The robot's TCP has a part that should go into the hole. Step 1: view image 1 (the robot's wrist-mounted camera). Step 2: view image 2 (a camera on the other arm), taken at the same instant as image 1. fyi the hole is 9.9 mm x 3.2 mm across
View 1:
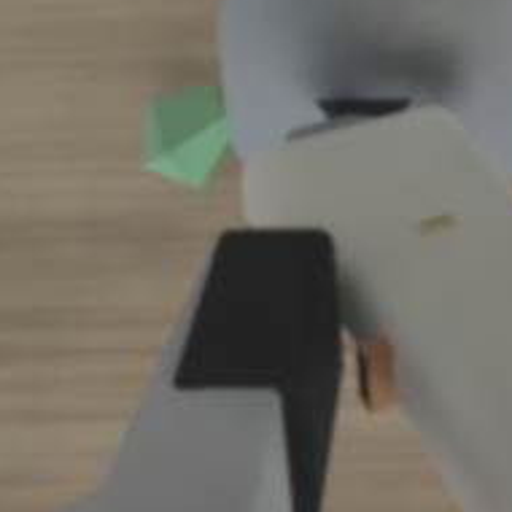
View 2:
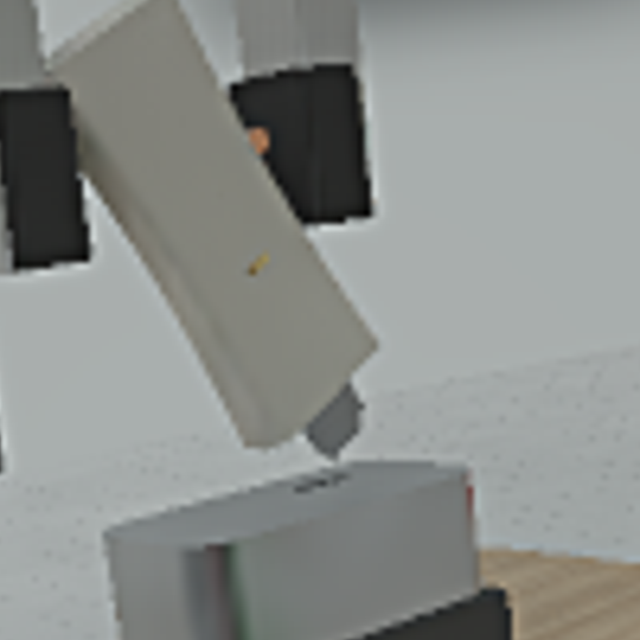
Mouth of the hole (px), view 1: [364, 112]
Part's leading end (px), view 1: [321, 130]
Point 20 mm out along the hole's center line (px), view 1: [344, 220]
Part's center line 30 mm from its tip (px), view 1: [455, 286]
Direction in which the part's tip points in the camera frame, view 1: [-0.46, -0.39, 0.80]
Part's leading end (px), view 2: [343, 444]
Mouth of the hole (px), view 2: [322, 482]
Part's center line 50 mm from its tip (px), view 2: [134, 98]
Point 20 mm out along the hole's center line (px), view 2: [301, 320]
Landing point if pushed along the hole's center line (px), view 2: [346, 476]
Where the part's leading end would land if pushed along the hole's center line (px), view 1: [325, 111]

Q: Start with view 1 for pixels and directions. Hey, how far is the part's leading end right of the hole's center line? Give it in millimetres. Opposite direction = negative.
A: -3.8

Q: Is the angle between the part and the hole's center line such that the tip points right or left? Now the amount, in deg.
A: Left, 27°

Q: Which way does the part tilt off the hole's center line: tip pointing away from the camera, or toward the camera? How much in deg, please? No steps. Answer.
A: Away, 7°

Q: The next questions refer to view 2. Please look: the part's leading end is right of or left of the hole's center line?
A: Right

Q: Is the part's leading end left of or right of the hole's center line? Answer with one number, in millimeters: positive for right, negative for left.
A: 3.1
